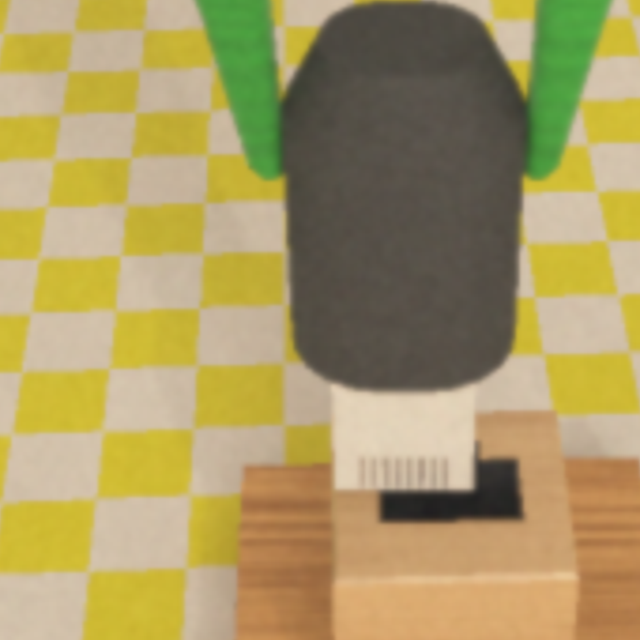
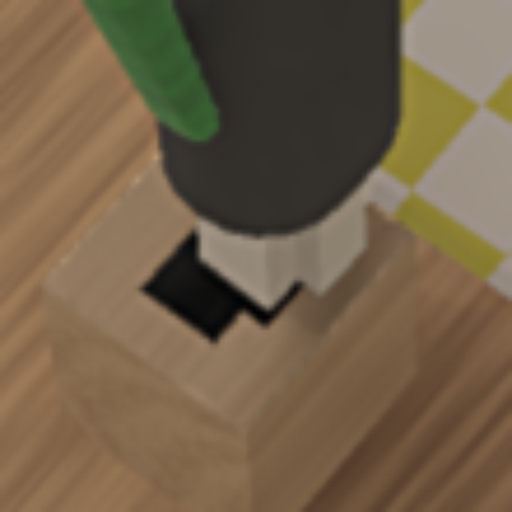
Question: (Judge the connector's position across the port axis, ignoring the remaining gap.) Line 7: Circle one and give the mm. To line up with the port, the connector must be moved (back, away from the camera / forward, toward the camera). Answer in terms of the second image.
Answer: Forward, toward the camera, 1.3 mm

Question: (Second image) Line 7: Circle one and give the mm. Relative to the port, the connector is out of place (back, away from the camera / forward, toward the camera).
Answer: Back, away from the camera, 1.3 mm

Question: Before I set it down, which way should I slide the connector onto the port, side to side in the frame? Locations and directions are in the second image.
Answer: Left
